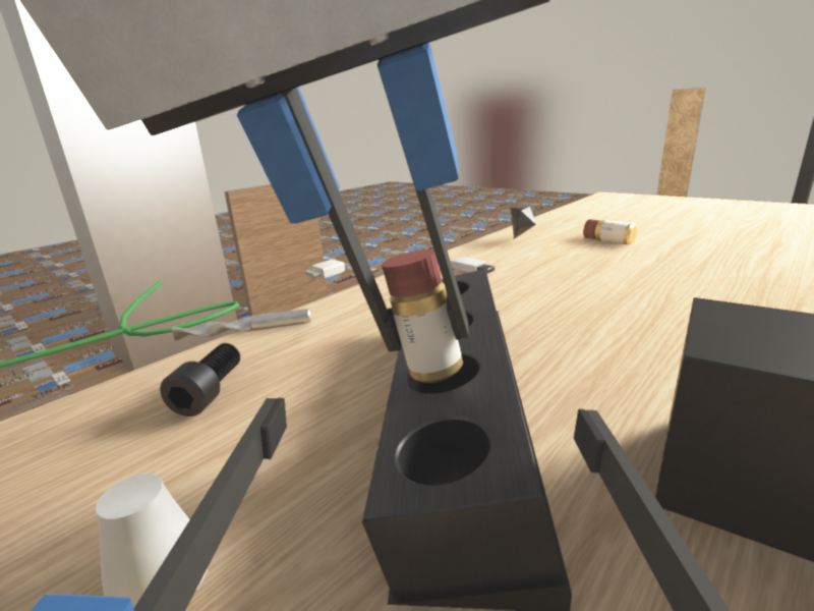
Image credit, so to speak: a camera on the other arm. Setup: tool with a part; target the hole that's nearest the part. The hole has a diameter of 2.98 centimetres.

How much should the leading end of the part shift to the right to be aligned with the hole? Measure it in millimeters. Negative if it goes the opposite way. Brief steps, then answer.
Leading end at (437, 371), hole at (443, 371)
Gap along the axis ≈ 0.6 mm
Pushed straight in, it lands at (437, 372)
Its miss has a component of 5.9 px to the left
Scale that way ≈ 2.41 px/mm
Offset = 5.9 / 2.41 = 2.4 mm
So: 2.4

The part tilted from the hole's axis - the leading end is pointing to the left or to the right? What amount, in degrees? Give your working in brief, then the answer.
Leading end at (437, 371)
30 mm back along its center line: (420, 304)
If it were straight, that would be at (418, 306)
The difference has a component of 2.0 px to the right
At about 2.54 px/mm, that's 2.0 / 2.54 = 0.8 mm
Its tail end leans asin(0.8 / 30) = 2° that way, so its leading end points to the left
So: left, 2°

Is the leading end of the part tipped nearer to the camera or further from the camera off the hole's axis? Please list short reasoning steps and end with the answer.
Leading end at (437, 371)
30 mm back along its center line: (420, 304)
If it were straight, that would be at (418, 306)
The difference has a component of 1.2 px further from the camera
At about 0.91 px/mm, that's 1.2 / 0.91 = 1.3 mm
Its tail end leans asin(1.3 / 30) = 2° that way, so its leading end points nearer to the camera
So: nearer

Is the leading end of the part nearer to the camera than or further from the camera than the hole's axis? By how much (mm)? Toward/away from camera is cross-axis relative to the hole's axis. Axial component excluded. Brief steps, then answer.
Leading end at (437, 371), hole at (443, 371)
Gap along the axis ≈ 0.6 mm
Pushed straight in, it lands at (437, 372)
Its miss has a component of 0.6 px further from the camera
Scale that way ≈ 1.22 px/mm
Offset = 0.6 / 1.22 = 0.5 mm
So: further, 0.5 mm

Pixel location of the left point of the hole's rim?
(408, 380)

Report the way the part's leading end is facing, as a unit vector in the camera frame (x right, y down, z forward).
[0.25, 0.92, 0.30]
